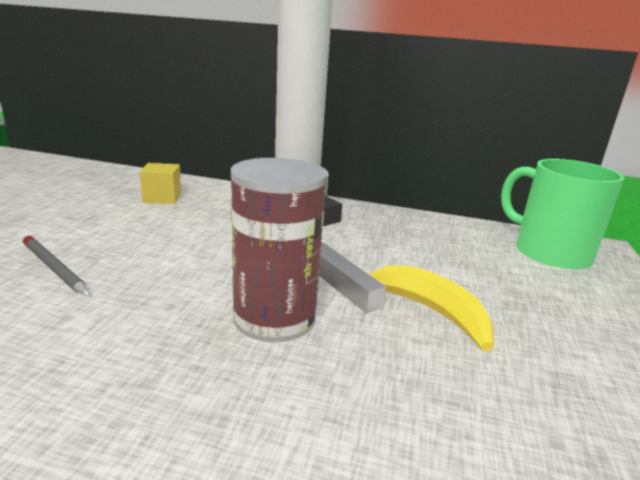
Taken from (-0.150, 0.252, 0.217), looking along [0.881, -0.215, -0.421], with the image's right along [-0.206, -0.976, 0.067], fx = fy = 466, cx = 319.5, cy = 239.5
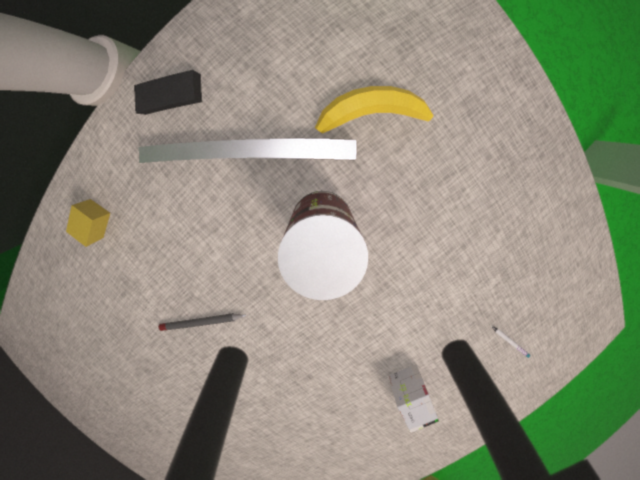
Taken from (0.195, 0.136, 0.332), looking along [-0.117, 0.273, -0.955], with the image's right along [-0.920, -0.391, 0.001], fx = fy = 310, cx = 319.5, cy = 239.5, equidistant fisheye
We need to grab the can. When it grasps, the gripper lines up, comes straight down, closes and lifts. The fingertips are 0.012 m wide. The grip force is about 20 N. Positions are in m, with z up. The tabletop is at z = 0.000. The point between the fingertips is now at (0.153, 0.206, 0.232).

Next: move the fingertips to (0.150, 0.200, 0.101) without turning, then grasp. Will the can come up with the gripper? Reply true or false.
false

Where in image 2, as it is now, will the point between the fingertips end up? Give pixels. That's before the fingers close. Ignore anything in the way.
(340, 247)

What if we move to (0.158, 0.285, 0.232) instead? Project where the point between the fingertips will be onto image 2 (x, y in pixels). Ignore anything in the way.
(274, 452)

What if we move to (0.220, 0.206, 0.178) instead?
(226, 252)
